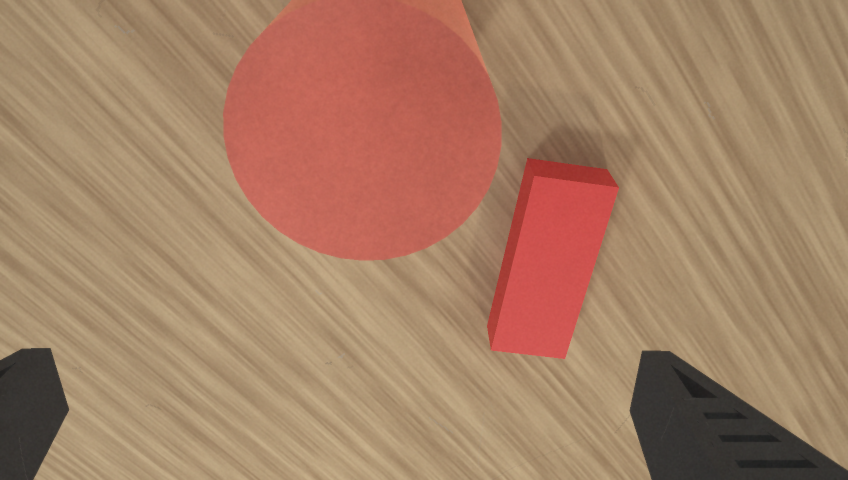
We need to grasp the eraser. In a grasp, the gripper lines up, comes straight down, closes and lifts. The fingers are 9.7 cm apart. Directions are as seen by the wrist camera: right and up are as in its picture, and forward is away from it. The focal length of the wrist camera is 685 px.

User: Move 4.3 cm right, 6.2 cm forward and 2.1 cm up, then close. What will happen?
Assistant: It's held firmly, and lifts cleanly.
